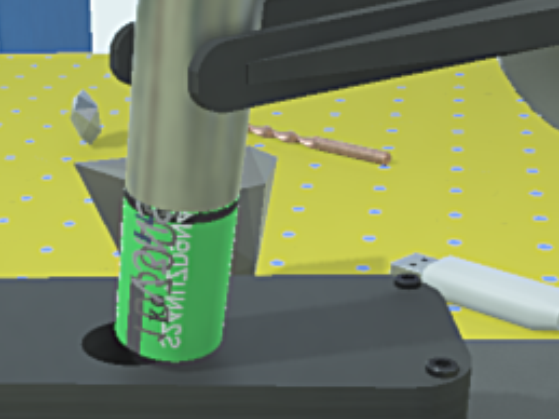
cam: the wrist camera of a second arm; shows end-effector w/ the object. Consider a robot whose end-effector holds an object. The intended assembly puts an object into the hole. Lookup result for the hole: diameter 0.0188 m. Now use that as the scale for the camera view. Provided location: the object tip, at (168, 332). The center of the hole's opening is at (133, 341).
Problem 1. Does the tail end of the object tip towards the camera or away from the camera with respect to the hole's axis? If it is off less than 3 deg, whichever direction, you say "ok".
towards
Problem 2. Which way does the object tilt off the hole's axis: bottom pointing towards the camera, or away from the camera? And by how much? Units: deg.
away, 9 deg
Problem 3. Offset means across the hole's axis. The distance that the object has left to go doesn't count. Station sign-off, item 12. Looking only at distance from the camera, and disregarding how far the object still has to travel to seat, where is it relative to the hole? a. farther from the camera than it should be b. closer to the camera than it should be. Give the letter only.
b
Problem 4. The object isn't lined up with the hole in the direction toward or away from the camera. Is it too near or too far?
Too near
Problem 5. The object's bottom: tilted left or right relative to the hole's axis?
left
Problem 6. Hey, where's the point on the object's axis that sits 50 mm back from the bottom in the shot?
(194, 58)
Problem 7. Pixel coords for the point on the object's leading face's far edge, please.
(167, 303)
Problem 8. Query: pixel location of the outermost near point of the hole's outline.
(133, 365)
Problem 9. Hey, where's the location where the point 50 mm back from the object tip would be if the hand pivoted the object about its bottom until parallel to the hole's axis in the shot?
(160, 45)
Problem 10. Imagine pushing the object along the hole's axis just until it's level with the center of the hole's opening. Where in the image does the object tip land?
(168, 351)
